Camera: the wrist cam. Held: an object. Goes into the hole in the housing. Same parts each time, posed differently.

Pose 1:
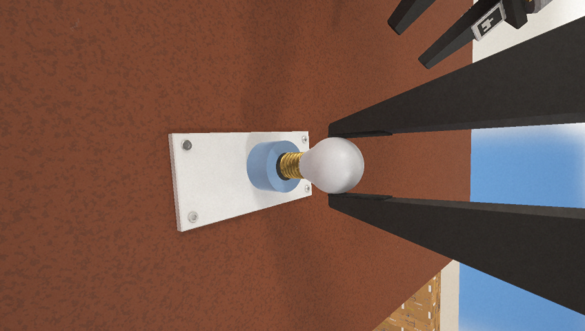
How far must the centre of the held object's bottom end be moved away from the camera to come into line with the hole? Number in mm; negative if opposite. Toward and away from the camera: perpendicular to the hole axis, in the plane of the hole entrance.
-1

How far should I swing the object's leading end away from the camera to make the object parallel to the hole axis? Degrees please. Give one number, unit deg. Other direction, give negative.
0

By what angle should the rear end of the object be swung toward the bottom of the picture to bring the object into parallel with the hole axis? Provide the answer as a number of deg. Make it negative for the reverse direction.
1

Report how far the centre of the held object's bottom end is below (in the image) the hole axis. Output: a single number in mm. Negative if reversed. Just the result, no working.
-1

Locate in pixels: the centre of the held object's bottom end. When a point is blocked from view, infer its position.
(288, 165)

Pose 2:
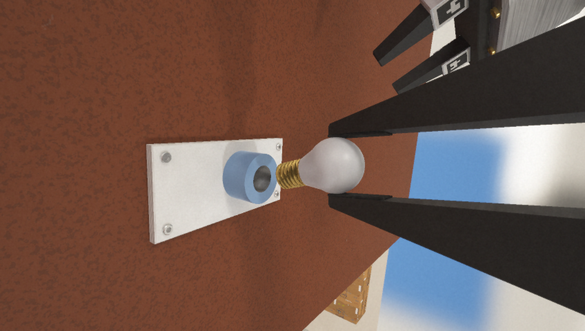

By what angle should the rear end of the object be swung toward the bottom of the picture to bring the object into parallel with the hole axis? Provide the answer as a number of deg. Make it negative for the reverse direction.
19

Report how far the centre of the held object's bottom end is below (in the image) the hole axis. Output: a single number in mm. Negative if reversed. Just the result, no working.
-4

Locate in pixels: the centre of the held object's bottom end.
(283, 176)

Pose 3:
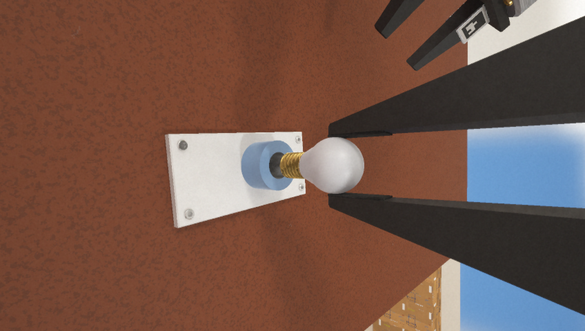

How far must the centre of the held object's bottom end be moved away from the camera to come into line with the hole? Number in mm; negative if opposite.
0

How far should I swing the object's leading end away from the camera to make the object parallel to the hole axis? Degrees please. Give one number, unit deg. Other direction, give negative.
0

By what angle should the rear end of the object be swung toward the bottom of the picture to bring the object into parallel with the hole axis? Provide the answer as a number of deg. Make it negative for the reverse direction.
0

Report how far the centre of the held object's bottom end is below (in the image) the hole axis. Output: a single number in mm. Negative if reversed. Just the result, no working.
0

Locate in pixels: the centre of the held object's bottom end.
(288, 165)

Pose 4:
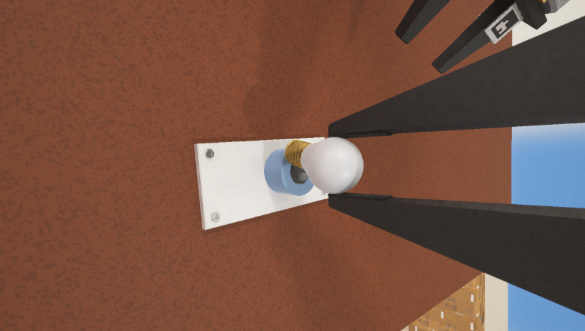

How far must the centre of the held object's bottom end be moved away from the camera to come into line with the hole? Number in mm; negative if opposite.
8

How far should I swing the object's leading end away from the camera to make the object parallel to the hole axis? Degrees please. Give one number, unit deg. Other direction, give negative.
-1

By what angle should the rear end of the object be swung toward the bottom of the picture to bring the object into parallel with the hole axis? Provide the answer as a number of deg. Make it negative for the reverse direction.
-15

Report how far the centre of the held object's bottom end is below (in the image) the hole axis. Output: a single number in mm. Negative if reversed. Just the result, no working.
-11

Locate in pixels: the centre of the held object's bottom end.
(294, 151)
